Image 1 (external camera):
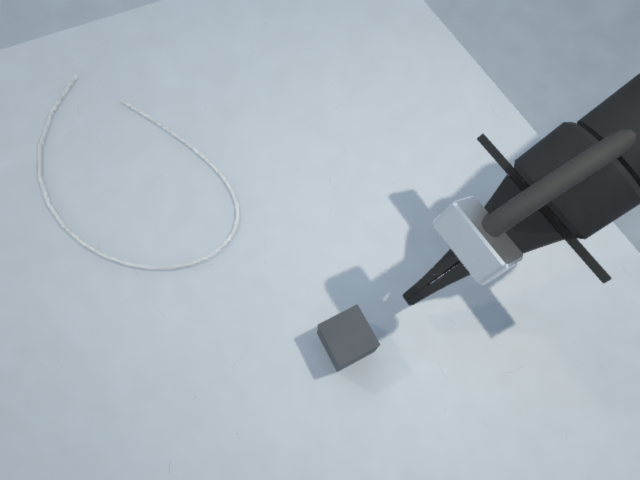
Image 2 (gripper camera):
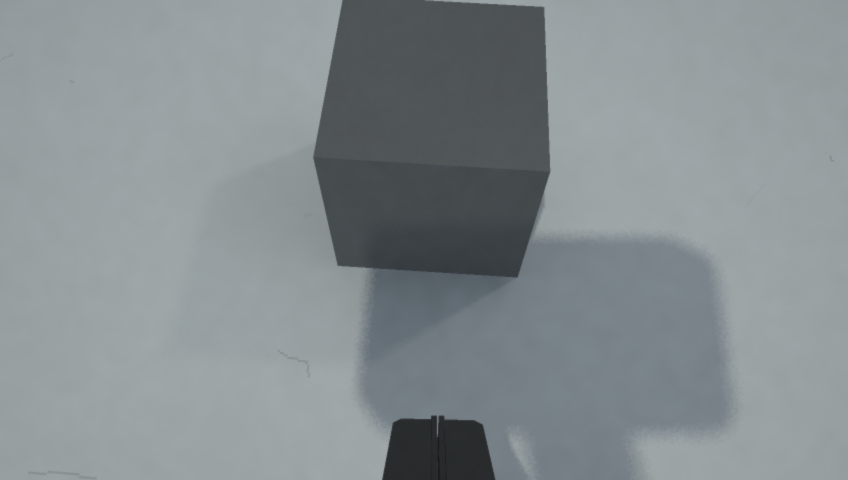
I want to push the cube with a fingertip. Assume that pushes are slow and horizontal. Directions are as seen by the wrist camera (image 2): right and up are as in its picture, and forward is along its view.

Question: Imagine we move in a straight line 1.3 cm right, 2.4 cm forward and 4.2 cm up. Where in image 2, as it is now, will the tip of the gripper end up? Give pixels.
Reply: (509, 142)

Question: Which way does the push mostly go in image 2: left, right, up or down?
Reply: up

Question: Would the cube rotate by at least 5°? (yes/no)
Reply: yes

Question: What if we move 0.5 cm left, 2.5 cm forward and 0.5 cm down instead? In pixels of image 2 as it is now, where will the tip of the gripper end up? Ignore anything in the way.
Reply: (402, 423)

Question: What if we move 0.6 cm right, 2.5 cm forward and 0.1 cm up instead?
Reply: (471, 387)

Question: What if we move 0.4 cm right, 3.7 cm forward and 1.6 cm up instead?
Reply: (453, 295)
